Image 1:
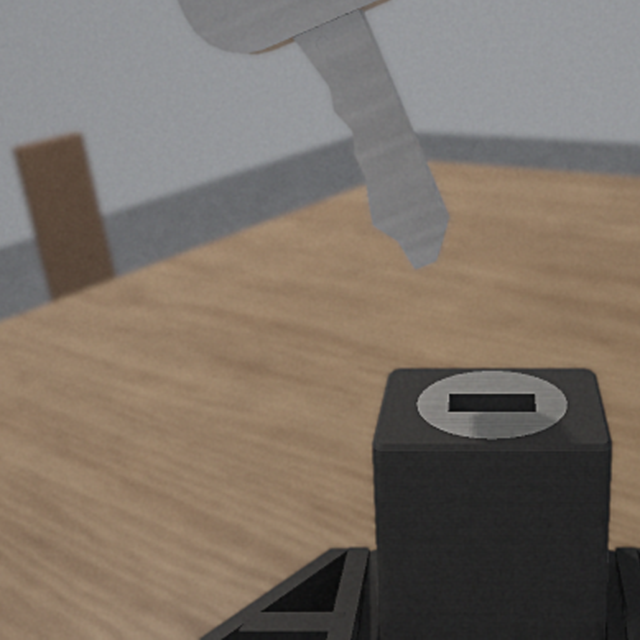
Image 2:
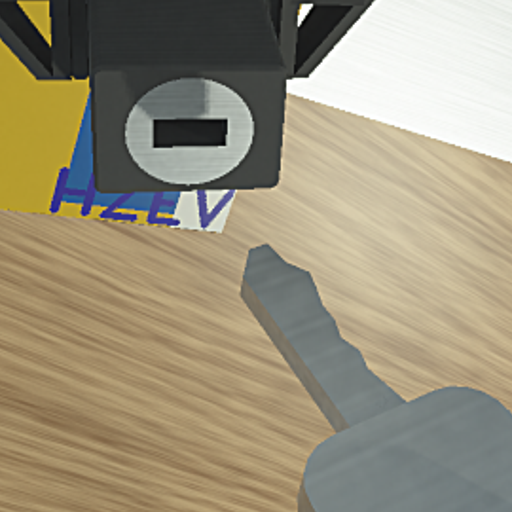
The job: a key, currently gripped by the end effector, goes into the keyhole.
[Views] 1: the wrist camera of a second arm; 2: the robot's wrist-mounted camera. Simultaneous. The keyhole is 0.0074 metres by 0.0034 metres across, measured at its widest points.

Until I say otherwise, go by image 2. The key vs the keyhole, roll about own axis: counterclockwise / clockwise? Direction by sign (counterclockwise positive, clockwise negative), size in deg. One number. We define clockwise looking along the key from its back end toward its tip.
-1
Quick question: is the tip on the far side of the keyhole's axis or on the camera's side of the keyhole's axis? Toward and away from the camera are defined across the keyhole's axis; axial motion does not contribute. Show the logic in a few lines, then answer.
Image 2: tip at [256, 255], keyhole at [190, 132]
Image 1: tip at [427, 263], keyhole at [492, 402]
Let g be the gap along the axis, d the offset away from image 2's camera, and s the offset to the right in image 2
s ≈ 4.2 mm
In image 2 it looks 13.2 mm out along the axis: 0.55 g + 0.84 d - 0.03 s = 13.2
In image 1 it looks 12.5 mm out along the axis: 0.89 g + 0.44 d - 0.08 s = 12.5
Solving: g = 9.7 mm, d = 9.5 mm
So: far side
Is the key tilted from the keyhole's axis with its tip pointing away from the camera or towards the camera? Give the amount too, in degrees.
14° towards
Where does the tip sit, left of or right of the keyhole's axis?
right
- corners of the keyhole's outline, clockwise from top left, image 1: [449, 394], [535, 394], [536, 412], [447, 412]
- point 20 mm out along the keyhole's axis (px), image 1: [492, 175]
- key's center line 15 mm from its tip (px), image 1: [361, 109]
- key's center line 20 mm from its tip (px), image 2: [363, 401]
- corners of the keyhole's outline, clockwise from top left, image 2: [152, 119], [227, 118], [226, 146], [152, 147]
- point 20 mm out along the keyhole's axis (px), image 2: [210, 255]
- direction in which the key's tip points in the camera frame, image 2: [-0.57, -0.65, 0.51]
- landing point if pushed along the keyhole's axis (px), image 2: [244, 199]
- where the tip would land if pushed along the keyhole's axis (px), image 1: [429, 361]
